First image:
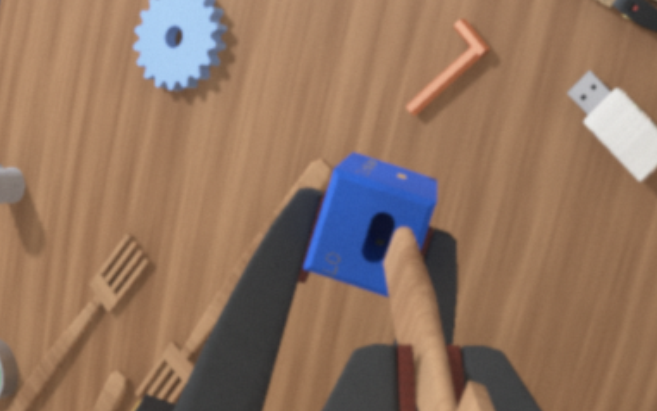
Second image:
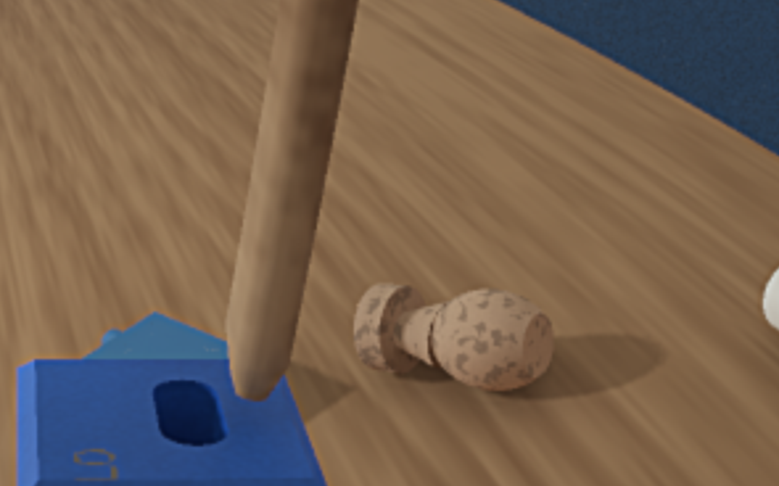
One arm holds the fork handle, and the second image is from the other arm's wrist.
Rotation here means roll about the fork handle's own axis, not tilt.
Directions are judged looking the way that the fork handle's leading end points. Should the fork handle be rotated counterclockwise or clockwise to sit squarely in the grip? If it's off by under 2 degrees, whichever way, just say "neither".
Counterclockwise

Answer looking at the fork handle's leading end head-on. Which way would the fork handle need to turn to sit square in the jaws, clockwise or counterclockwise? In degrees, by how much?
18 degrees clockwise

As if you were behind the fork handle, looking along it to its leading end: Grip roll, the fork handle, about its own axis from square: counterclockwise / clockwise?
Clockwise

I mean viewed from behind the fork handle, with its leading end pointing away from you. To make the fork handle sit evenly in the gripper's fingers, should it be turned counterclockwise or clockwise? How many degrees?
18 degrees counterclockwise

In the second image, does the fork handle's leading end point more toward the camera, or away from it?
Away
